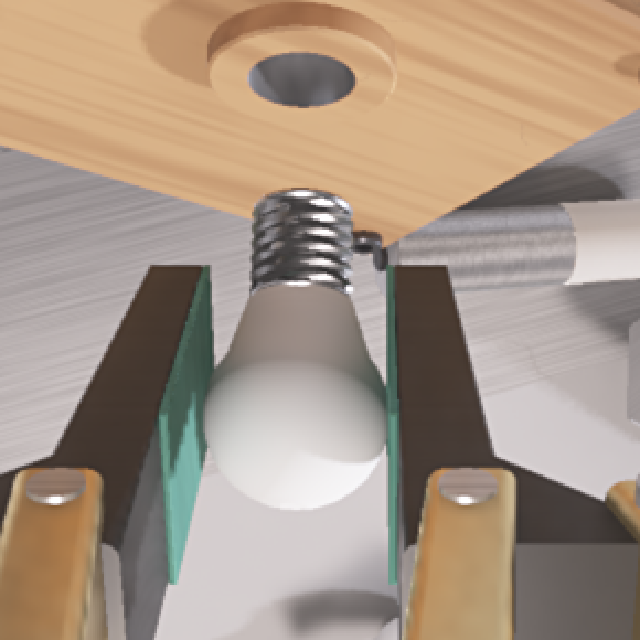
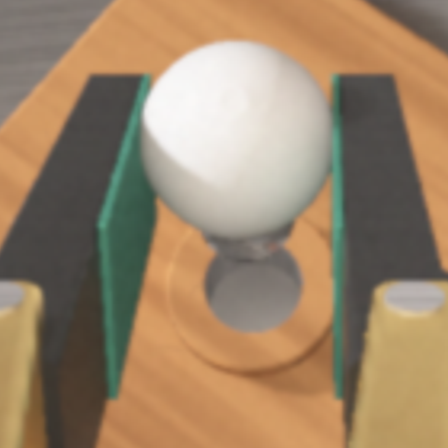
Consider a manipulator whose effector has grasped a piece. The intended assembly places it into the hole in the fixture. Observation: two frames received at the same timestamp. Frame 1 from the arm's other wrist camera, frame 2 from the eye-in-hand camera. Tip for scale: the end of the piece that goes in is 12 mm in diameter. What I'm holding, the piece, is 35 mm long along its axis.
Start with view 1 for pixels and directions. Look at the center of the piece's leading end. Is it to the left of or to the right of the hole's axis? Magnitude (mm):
Right, 0.5 mm

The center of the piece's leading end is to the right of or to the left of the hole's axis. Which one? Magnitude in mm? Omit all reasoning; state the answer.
Right, 0.5 mm

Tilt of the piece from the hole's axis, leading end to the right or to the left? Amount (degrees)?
Right, 1°

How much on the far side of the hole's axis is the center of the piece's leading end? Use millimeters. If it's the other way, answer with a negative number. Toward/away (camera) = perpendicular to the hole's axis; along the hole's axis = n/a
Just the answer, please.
+3.8
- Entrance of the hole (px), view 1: (301, 80)
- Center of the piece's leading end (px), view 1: (303, 208)
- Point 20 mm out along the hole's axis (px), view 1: (298, 235)
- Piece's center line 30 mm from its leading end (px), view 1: (295, 458)
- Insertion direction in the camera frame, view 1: [0.00, -0.92, 0.38]
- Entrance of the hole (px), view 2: (253, 284)
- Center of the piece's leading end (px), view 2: (246, 218)
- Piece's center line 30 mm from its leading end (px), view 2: (236, 121)
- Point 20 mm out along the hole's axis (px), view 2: (245, 234)
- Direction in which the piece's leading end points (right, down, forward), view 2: [-0.01, 0.40, 0.91]
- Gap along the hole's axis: 14.8 mm
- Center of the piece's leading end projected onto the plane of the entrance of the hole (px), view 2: (251, 255)
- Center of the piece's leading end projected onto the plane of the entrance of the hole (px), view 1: (305, 96)
